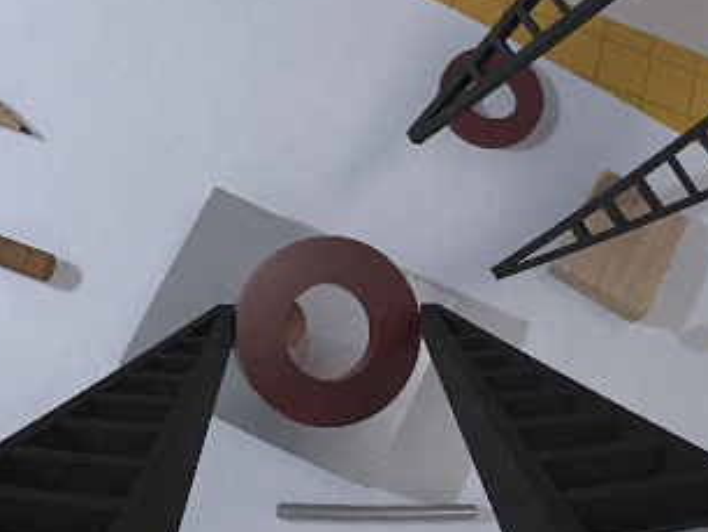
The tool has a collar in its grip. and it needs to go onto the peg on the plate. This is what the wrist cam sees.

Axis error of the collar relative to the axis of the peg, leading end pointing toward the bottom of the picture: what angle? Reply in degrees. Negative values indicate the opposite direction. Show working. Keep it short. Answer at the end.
Leading end at (324, 331)
10 mm back along its center line: (338, 332)
If it were straight, that would be at (324, 325)
The difference has a component of 6.0 px toward the bottom of the picture
At about 4.43 px/mm, that's 6.0 / 4.43 = 1.4 mm
Its top leans asin(1.4 / 10) = 8° that way, so its leading end points toward the top of the picture
So: -8

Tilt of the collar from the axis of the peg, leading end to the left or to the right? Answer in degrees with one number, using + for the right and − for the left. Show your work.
Leading end at (324, 331)
10 mm back along its center line: (338, 332)
If it were straight, that would be at (324, 325)
The difference has a component of 13.4 px to the right
At about 4.54 px/mm, that's 13.4 / 4.54 = 3.0 mm
Its top leans asin(3.0 / 10) = 17° that way, so its leading end points to the left
So: -17

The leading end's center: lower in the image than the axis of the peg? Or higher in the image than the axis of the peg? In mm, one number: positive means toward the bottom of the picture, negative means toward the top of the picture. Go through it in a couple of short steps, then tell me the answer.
Leading end at (324, 331), peg at (278, 323)
Gap along the axis ≈ 18.3 mm
Pushed straight on, it lands at (323, 340)
Its miss has a component of 16.9 px toward the bottom of the picture
Scale that way ≈ 3.8 px/mm
Offset = 16.9 / 3.8 = 4.4 mm
So: +4.4

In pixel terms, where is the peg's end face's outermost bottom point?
(277, 351)

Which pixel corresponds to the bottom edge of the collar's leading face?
(320, 424)

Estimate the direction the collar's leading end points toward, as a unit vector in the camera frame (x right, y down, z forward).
[-0.31, 0.28, 0.91]

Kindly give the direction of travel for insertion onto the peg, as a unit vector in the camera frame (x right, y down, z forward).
[-0.02, 0.43, 0.90]

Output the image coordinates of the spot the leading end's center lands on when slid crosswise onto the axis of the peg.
(274, 312)

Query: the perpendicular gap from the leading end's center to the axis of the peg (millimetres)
12.5
